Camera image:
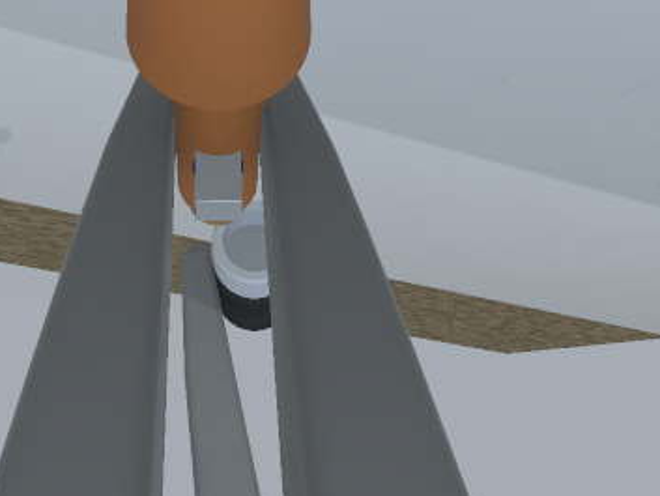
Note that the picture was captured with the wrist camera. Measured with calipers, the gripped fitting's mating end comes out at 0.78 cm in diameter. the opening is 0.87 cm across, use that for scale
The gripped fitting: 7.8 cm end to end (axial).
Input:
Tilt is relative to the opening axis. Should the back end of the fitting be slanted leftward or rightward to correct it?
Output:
It should be slanted leftward.
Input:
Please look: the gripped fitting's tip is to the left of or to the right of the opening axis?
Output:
left
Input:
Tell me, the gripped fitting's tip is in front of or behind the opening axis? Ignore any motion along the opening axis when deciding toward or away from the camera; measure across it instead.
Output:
behind
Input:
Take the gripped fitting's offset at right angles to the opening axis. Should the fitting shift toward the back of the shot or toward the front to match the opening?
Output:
Toward the front
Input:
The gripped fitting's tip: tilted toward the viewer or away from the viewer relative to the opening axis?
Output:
toward
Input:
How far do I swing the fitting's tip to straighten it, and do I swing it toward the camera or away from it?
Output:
2°, away from the camera
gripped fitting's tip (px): x=217, y=198
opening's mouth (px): x=253, y=240
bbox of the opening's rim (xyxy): [222, 210, 285, 271]
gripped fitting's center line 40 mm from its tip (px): x=218, y=35
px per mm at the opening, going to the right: 7.2
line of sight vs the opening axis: 20 deg
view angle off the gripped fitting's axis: 25 deg
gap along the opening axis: 11.0 mm
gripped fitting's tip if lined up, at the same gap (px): x=254, y=210
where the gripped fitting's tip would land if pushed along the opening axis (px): x=219, y=229
